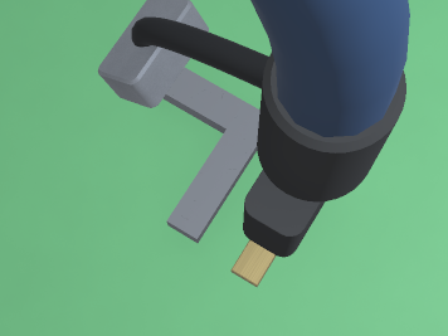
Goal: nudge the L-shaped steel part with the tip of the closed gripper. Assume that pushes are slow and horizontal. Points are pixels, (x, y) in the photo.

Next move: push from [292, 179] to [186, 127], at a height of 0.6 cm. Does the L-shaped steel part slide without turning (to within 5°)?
Yes
